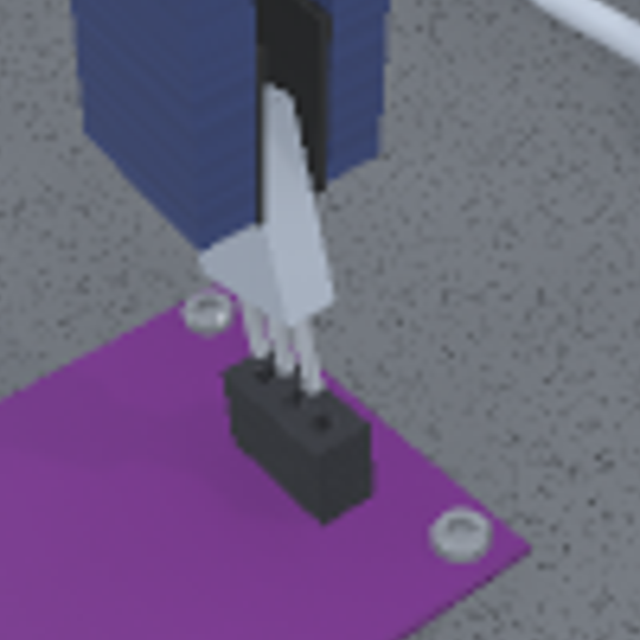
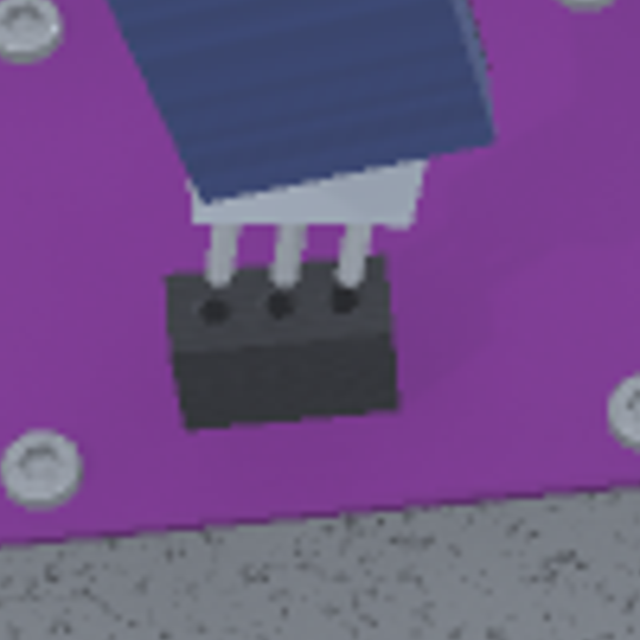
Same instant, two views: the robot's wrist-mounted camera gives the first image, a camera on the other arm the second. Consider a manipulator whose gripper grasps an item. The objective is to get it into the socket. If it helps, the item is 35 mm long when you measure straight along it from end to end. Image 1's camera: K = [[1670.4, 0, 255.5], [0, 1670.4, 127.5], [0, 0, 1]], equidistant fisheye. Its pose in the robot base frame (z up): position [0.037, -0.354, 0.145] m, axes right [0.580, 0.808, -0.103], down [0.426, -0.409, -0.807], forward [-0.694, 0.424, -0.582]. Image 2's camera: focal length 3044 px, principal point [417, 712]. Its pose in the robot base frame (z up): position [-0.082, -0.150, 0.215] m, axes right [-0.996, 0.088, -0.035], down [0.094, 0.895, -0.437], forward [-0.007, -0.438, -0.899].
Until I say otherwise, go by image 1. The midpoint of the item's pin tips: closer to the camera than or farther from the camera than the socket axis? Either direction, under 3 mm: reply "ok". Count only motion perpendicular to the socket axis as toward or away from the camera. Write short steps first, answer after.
Image 1: tip at [287, 369], socket at [294, 397]
Image 2: tip at [284, 275], socket at [278, 303]
Let g be the gap along the axis, d the offset away from image 1's camera, and s the offset to the right in image 1
s ≈ -0.4 mm
In image 1 it looks 3.1 mm out along the axis: 0.71 g + 0.71 d = 3.1
In image 2 it looks 2.1 mm out along the axis: 0.56 g - 0.47 d - 0.69 s = 2.1
Solving: g = 3.8 mm, d = 0.6 mm
So: ok
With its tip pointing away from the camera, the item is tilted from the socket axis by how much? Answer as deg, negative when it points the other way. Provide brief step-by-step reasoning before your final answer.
Tip at [287, 369]
10 mm back along its center line: [269, 294]
If it were straight, that would be at [278, 301]
The difference has a component of 9.5 px farther from the camera
At about 6.22 px/mm, that's 9.5 / 6.22 = 1.5 mm
Its top leans asin(1.5 / 10) = 9° that way, so its tip points closer to the camera
So: -9
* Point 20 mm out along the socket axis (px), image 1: [276, 260]
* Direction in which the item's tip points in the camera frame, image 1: [0.20, 0.87, 0.45]
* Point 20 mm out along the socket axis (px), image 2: [257, 149]
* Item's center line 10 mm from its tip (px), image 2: [298, 199]
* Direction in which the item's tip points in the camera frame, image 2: [-0.14, 0.44, 0.89]
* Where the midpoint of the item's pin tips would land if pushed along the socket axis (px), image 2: [287, 302]
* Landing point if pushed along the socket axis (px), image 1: [290, 393]
